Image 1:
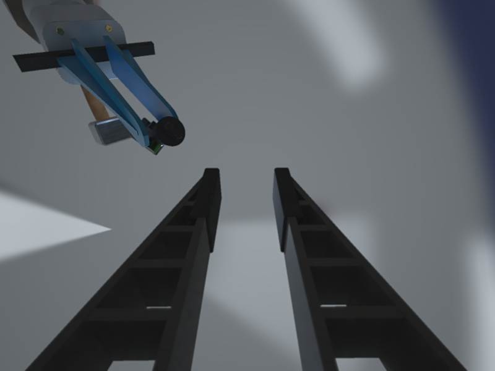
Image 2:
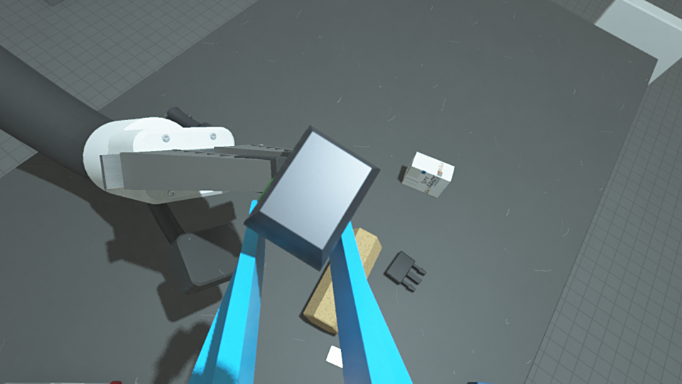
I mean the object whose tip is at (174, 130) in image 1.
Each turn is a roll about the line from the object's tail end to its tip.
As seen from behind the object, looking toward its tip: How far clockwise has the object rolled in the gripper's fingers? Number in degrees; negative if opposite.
32

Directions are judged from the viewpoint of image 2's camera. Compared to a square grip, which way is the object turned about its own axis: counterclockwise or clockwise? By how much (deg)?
Clockwise, 32°

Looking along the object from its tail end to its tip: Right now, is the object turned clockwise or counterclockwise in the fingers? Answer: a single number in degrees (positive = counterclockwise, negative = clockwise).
-32
